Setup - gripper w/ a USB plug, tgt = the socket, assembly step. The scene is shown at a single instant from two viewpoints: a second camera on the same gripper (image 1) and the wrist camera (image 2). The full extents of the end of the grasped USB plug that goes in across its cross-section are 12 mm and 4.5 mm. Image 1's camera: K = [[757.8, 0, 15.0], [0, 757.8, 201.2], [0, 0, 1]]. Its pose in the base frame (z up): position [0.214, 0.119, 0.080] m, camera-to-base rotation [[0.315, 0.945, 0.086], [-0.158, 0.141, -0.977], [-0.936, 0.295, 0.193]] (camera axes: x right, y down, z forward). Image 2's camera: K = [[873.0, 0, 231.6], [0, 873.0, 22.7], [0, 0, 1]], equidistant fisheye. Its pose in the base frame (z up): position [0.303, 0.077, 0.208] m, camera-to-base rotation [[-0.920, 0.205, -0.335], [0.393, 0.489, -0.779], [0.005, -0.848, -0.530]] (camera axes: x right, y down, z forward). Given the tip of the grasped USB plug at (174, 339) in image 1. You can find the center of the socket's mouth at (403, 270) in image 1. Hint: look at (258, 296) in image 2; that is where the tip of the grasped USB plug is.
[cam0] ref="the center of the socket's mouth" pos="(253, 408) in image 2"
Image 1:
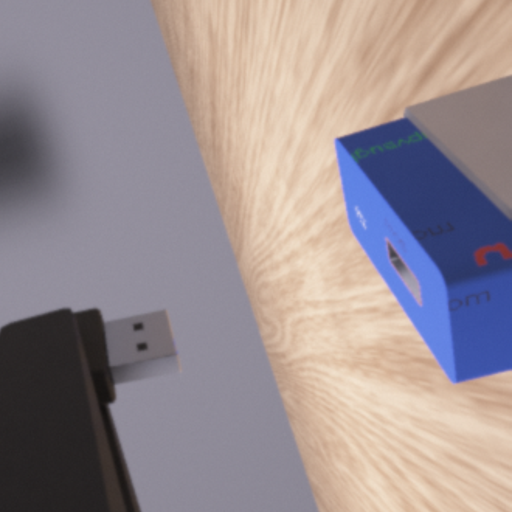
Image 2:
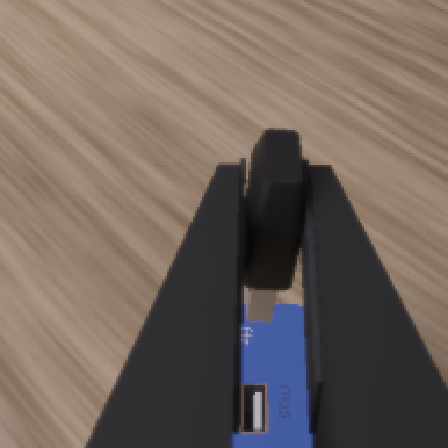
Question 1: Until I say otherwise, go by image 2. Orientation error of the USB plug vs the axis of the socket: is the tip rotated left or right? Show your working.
Tip at (258, 296)
30 mm back along its center line: (279, 172)
If it were straight, that would be at (263, 172)
The difference has a component of 16.2 px right
At about 6.45 px/mm, that's 16.2 / 6.45 = 2.5 mm
Its back end leans asin(2.5 / 30) = 5° that way, so its tip points left
Answer: left

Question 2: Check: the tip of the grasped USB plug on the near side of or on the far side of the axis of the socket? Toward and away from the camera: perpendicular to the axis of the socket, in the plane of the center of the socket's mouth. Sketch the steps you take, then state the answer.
Image 2: tip at (258, 296), socket at (253, 408)
Image 1: tip at (174, 339), socket at (403, 270)
Let g be the gap along the axis, d the offset away from image 2's camera, and s the offset to the right in image 2
s ≈ 0.1 mm
In image 2 it looks 20.1 mm out along the axis: 0.54 g + 0.84 d = 20.1
In image 1 it looks 38.7 mm out along the axis: 0.97 g + 0.17 d - 0.16 s = 38.7
Solving: g = 40.3 mm, d = -1.9 mm
Answer: near side
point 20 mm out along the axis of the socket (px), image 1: (284, 302)
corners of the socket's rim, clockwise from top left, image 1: (386, 239), (418, 282), (420, 304), (390, 260)
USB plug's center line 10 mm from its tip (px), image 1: (118, 350)
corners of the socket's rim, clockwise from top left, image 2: (242, 384), (265, 384), (265, 432), (241, 431)
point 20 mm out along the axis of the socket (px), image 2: (256, 353)
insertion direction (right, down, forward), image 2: [0.00, 0.85, 0.53]
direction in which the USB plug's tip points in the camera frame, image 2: [-0.09, 0.84, 0.53]
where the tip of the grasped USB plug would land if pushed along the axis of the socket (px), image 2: (253, 415)
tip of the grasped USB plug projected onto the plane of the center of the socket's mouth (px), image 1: (408, 277)
